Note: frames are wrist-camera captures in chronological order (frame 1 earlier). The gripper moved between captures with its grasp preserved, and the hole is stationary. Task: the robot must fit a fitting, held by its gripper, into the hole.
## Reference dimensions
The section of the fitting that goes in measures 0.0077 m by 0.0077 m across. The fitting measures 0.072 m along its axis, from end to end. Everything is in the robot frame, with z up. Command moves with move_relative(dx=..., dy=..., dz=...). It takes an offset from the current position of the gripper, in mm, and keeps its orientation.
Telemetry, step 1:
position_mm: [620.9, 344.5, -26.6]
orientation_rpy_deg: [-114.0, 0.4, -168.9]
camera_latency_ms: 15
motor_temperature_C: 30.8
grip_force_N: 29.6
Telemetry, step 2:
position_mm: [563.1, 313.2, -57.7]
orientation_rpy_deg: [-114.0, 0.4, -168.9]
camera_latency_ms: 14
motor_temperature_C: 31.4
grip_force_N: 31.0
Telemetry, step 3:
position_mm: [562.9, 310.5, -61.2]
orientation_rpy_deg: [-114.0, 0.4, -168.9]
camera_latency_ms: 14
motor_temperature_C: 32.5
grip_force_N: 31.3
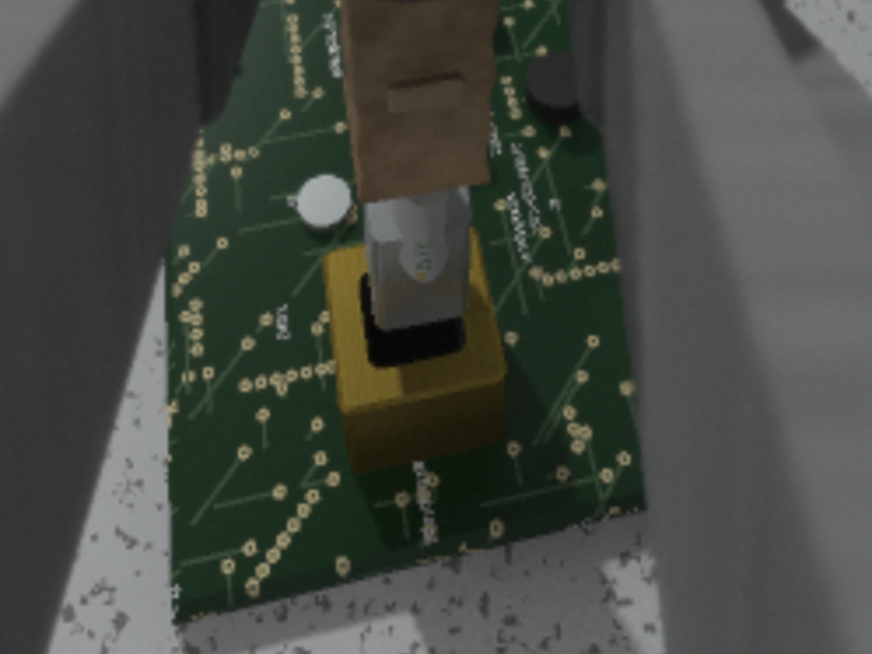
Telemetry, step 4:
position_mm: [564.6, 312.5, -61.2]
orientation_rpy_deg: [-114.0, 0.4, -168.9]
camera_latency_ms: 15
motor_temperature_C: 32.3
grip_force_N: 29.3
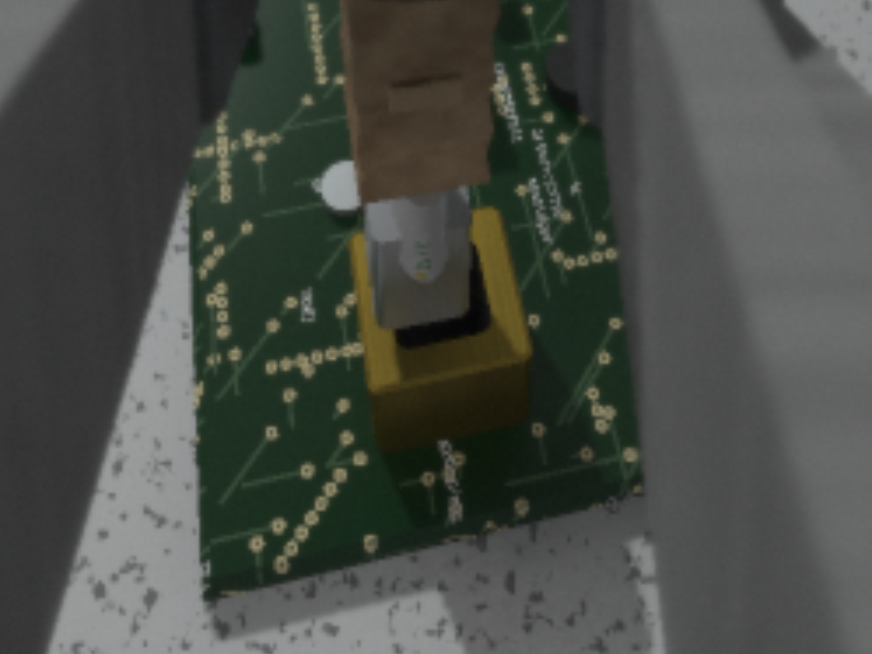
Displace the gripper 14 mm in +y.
move_relative(dx=0.0, dy=14.0, dz=0.0)
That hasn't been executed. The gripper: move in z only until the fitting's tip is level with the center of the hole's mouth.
move_relative(dx=0.0, dy=0.0, dz=-2.8)
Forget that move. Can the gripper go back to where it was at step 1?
move_relative(dx=56.3, dy=32.0, dz=34.6)
